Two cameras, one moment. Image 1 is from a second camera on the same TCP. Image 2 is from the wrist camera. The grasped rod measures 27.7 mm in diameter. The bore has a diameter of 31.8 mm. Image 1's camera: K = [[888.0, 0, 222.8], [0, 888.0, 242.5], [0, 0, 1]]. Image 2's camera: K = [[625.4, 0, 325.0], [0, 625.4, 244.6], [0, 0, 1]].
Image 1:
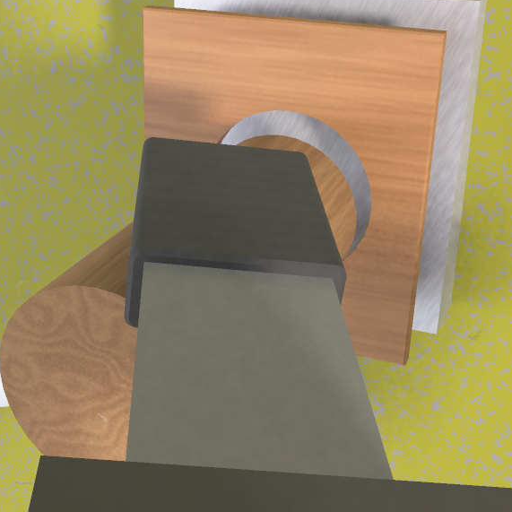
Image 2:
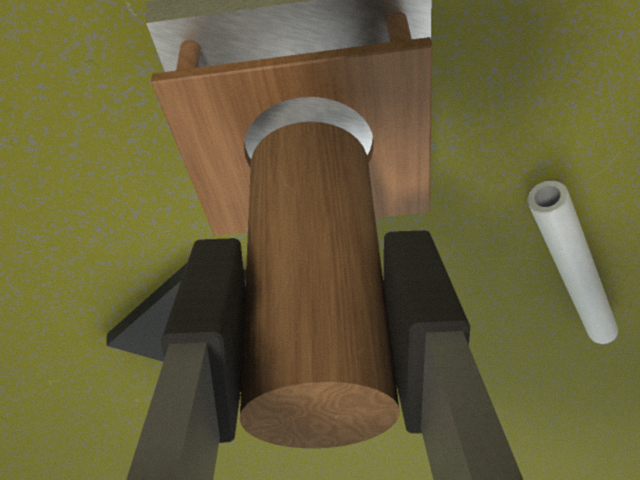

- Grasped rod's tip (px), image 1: (278, 212)
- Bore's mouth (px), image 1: (285, 196)
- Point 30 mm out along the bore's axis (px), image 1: (222, 259)
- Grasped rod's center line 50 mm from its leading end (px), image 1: (149, 346)
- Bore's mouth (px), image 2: (309, 149)
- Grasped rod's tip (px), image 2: (309, 167)
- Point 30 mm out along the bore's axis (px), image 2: (313, 244)
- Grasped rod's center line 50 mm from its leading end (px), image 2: (317, 355)
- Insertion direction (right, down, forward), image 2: [-0.05, -0.78, 0.63]
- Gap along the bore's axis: 7.6 mm
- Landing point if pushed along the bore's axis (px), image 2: (308, 145)
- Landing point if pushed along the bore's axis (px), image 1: (292, 197)
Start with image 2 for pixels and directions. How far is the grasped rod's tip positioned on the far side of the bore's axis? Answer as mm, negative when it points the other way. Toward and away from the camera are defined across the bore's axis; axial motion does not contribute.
-1.4
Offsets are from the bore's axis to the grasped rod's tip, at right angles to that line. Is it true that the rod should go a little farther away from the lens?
Yes
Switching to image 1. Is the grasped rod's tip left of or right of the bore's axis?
Right
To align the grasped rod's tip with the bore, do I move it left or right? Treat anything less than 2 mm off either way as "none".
none
